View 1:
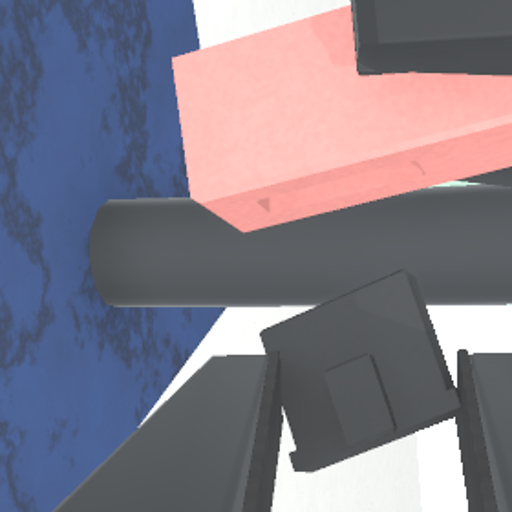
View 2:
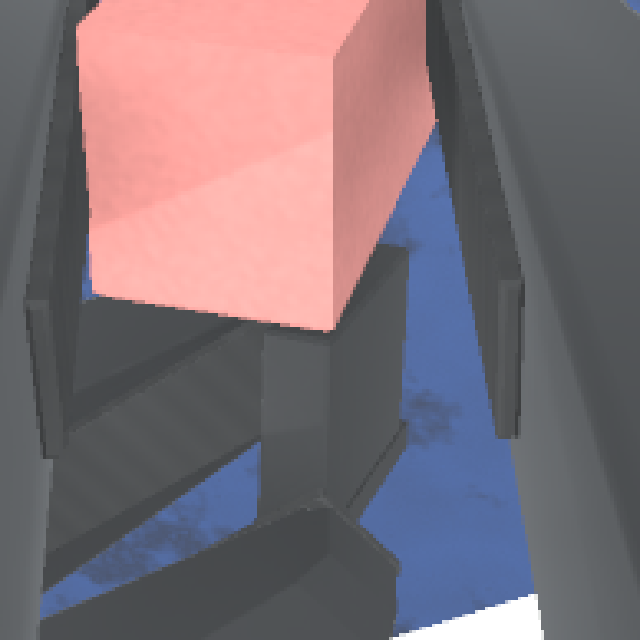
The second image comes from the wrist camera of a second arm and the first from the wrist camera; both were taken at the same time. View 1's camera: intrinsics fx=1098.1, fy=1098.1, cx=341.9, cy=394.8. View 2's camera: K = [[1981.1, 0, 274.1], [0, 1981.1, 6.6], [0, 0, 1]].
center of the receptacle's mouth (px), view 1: [340, 187]
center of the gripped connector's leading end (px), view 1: [336, 303]
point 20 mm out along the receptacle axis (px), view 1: [370, 374]
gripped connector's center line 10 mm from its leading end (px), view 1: [366, 392]
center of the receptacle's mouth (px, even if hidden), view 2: [312, 141]
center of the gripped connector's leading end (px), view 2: [340, 286]
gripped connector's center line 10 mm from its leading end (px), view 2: [334, 427]
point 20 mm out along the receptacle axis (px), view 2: [314, 412]
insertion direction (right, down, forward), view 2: [-0.01, -0.91, -0.41]
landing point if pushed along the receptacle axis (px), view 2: [340, 124]
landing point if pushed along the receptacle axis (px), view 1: [320, 196]

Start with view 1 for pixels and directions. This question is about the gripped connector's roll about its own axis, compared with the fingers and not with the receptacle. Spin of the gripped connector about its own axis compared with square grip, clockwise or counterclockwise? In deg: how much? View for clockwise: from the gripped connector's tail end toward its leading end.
20° counterclockwise

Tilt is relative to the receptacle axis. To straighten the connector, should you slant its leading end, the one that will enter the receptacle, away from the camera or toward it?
toward

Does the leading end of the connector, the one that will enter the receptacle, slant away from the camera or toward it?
away

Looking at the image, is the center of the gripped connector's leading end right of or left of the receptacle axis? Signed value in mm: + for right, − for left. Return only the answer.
-2

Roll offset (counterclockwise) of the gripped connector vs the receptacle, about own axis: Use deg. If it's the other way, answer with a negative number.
3

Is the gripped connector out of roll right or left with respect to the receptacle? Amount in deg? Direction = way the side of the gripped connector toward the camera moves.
3° left

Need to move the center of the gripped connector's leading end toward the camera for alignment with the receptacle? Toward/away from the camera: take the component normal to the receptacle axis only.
yes

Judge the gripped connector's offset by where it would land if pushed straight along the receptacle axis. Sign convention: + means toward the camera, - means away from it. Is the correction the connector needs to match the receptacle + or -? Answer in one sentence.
The correction is +.

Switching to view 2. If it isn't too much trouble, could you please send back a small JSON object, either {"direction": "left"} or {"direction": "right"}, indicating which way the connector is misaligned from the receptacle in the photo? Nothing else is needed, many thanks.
{"direction": "right"}

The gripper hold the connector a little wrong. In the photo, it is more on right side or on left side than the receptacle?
Right side
